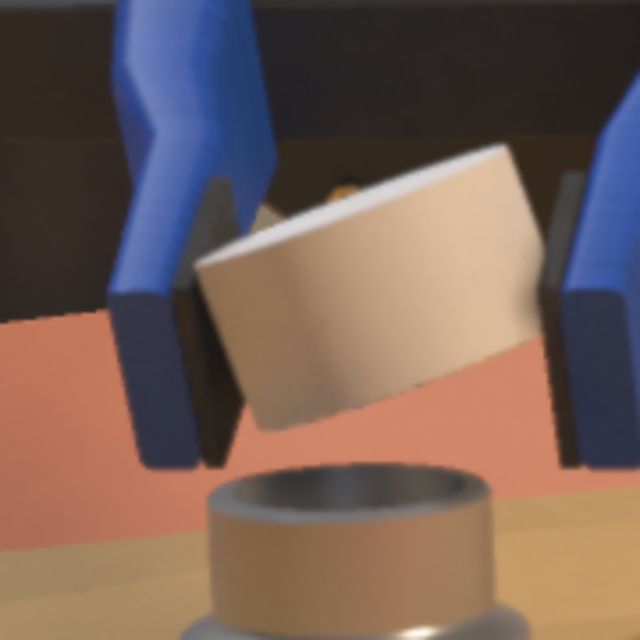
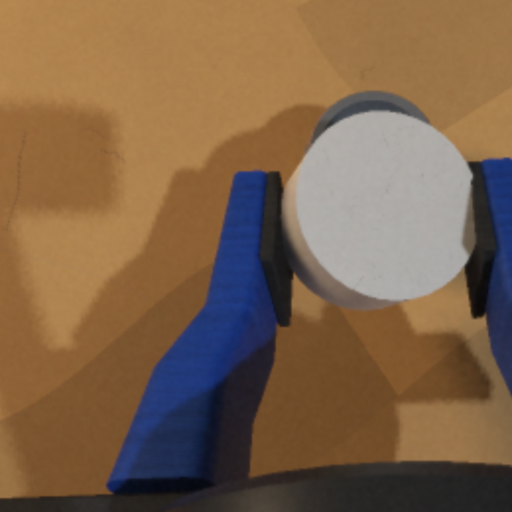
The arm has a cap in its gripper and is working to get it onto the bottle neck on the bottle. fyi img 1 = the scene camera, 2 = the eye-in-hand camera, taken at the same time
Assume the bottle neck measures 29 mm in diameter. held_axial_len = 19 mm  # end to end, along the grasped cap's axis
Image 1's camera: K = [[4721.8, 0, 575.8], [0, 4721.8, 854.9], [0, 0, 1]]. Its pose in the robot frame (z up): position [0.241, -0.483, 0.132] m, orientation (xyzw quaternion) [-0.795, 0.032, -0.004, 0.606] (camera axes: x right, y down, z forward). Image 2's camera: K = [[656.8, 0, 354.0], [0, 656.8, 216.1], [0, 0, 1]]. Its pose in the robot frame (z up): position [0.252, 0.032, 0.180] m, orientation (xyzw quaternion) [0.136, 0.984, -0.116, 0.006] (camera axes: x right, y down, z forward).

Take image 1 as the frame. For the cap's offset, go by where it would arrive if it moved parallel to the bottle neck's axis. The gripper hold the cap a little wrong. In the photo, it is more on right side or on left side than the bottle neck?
Right side
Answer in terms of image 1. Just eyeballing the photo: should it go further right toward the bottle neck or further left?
It should go further left.
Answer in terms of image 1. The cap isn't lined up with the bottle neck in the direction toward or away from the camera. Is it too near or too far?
Too far
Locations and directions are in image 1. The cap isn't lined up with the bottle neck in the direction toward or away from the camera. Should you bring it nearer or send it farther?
Nearer
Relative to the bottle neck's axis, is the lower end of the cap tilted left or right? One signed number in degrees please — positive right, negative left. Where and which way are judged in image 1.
18
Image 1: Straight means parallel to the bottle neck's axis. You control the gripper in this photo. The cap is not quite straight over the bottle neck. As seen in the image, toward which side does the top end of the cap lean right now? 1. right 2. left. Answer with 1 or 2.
2
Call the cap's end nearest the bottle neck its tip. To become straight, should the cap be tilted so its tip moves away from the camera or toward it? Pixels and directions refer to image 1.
It should be tilted so its tip moves away from the camera.
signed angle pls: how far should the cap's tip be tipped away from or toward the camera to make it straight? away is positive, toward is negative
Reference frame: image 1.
+4°
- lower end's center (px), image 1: (413, 373)
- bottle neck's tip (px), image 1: (348, 488)
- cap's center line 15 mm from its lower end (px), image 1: (362, 237)
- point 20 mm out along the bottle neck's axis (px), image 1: (339, 290)
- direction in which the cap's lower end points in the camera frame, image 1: [0.35, 0.92, 0.19]
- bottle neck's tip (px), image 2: (372, 149)
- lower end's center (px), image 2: (361, 225)
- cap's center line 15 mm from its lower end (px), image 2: (385, 207)
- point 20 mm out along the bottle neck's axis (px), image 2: (371, 115)
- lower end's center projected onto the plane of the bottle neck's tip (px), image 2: (362, 233)
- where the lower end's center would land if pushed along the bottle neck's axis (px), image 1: (416, 453)
